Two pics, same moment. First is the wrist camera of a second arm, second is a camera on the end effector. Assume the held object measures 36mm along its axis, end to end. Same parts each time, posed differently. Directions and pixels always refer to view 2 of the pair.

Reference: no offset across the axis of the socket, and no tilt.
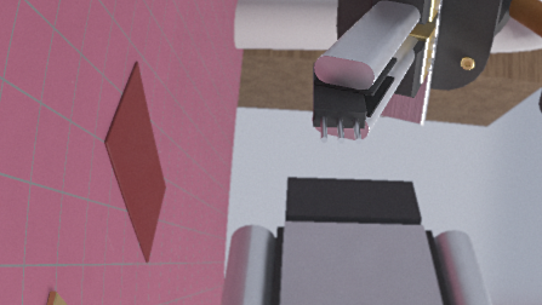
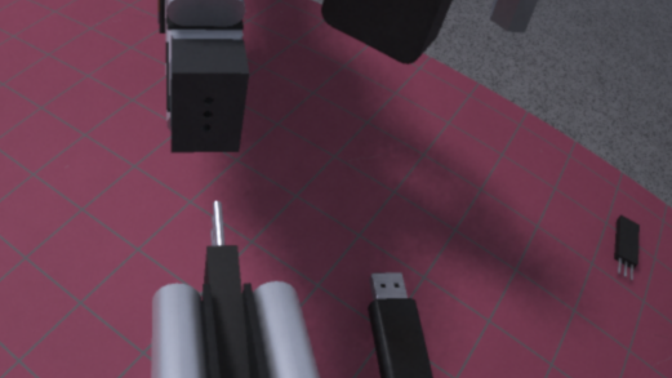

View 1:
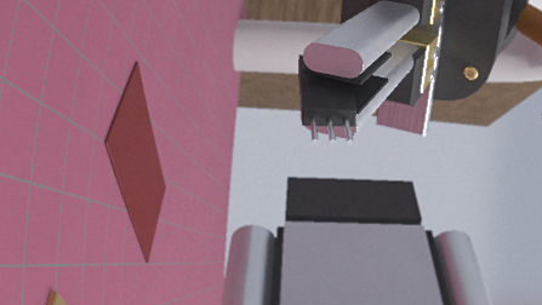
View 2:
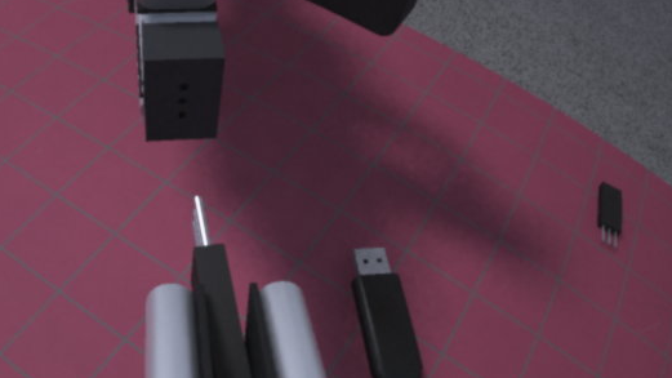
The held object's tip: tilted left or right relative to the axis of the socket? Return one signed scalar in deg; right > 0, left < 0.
-3

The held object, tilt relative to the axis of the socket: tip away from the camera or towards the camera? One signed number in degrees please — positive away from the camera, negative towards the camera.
-4

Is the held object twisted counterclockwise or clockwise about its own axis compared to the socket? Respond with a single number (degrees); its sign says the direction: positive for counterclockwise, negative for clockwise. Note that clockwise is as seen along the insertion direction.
0

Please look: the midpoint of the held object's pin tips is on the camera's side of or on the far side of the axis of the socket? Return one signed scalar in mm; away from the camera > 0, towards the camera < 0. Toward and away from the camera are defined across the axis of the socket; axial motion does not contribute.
+2

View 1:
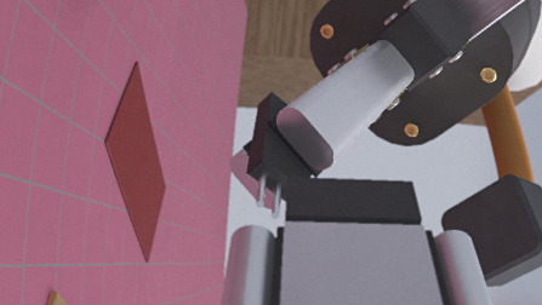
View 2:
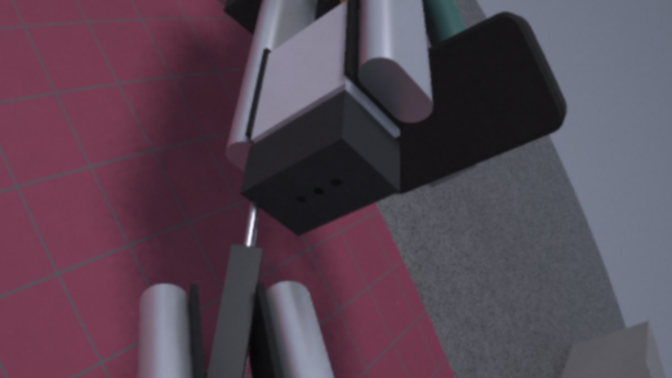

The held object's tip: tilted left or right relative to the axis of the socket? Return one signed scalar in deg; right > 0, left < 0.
-1

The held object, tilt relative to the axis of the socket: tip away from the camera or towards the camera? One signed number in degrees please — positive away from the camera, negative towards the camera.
-1

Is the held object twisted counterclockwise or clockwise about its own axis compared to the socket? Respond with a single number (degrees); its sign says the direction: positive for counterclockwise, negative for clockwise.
+42

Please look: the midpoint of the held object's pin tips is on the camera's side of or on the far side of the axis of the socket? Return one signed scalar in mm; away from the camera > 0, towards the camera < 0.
+8

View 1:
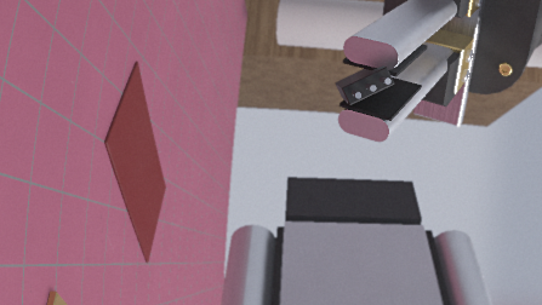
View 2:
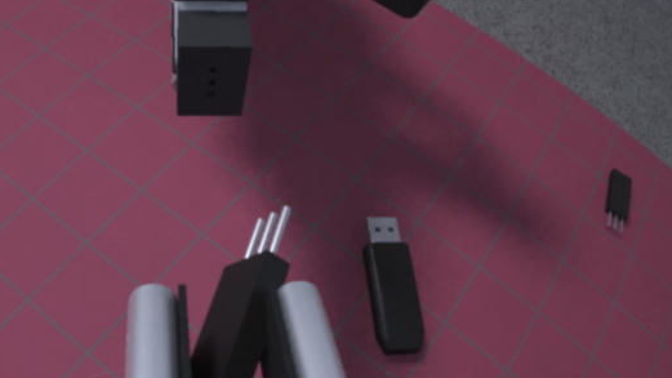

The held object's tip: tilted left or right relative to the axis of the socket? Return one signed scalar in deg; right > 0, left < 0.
+22

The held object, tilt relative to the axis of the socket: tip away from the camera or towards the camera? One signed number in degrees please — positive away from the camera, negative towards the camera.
+3

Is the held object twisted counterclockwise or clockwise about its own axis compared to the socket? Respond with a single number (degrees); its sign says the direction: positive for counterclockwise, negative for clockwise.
-29

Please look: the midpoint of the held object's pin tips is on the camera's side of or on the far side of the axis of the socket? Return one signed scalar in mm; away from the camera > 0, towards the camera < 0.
-5
